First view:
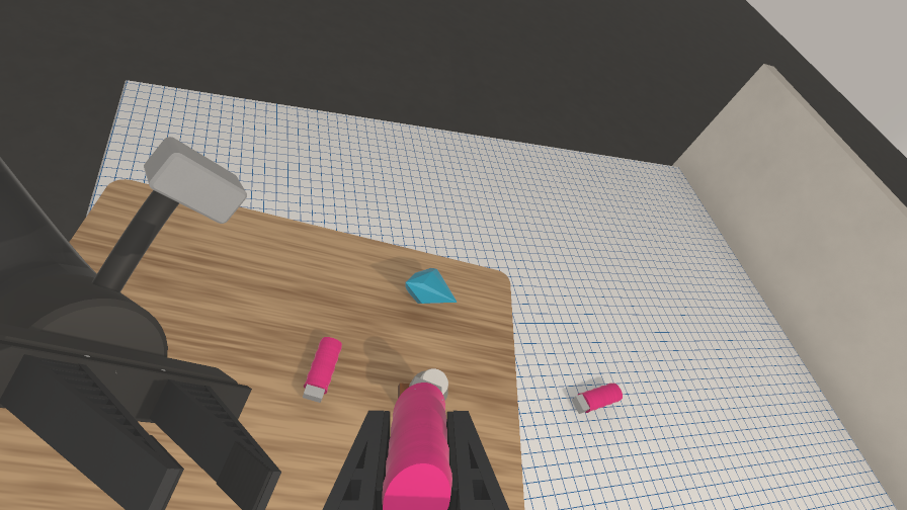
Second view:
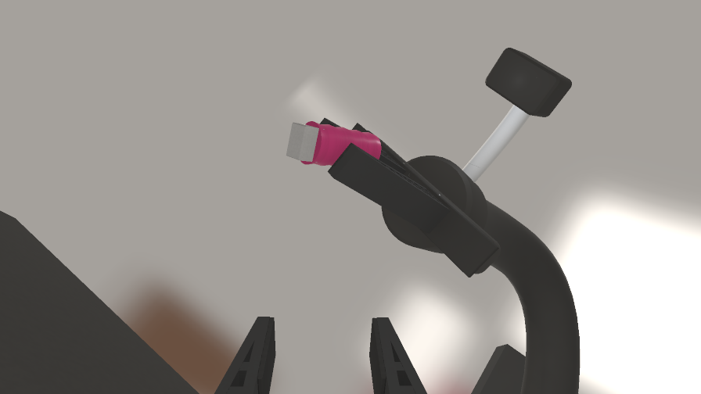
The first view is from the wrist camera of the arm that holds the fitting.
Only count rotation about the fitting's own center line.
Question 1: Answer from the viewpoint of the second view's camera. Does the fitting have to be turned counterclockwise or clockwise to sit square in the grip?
Clockwise
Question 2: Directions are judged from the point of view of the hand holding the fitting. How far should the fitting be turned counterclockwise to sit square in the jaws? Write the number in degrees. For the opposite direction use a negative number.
22
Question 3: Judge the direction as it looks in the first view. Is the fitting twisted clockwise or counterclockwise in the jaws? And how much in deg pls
Clockwise, 22°
